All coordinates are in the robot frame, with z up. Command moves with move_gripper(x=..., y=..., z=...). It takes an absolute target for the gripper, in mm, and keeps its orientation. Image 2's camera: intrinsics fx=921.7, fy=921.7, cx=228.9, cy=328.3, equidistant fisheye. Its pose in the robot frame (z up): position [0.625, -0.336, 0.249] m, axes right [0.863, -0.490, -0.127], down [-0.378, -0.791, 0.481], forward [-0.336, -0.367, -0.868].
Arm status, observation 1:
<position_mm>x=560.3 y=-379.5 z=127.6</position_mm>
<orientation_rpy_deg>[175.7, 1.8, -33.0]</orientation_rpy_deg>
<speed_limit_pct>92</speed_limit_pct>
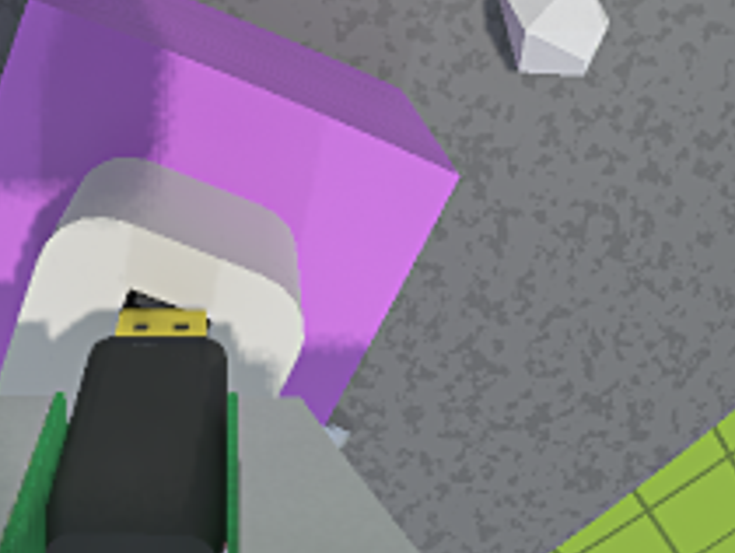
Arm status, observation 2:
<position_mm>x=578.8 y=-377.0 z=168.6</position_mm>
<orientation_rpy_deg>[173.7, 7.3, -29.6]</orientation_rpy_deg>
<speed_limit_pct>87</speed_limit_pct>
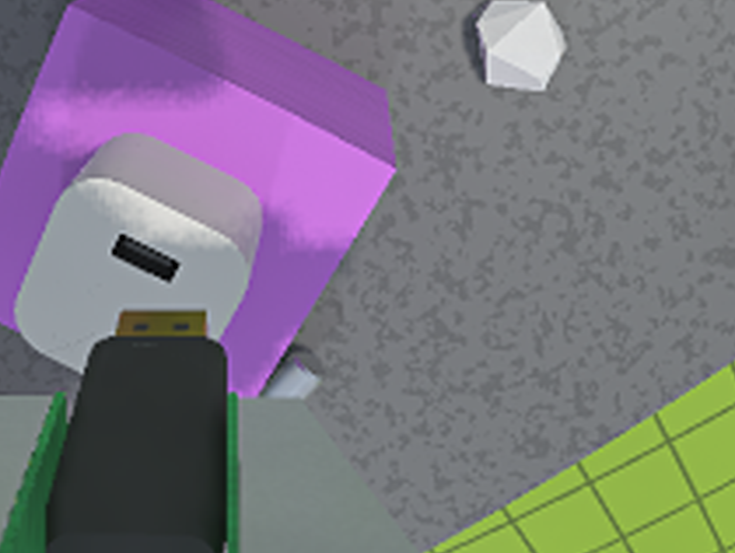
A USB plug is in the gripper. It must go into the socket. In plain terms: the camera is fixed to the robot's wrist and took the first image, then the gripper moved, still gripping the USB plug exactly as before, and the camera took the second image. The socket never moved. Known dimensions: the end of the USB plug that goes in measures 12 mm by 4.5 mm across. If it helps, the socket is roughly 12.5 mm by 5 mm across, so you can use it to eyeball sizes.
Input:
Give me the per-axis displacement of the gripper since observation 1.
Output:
x=18.5 y=2.5 z=41.0
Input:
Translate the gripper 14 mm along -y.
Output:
move_gripper(x=578.8, y=-391.0, z=168.6)
